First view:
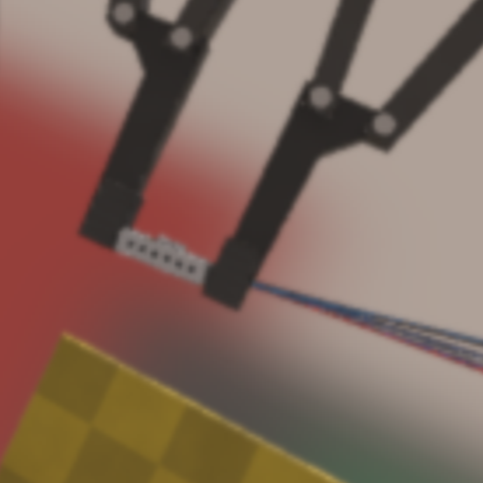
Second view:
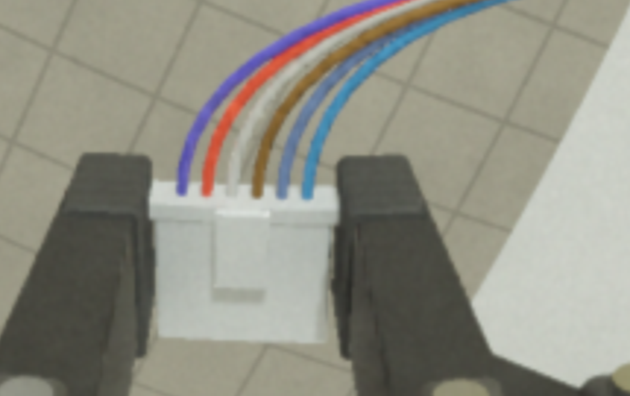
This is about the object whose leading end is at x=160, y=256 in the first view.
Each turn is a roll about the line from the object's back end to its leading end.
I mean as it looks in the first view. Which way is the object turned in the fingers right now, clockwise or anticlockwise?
anticlockwise
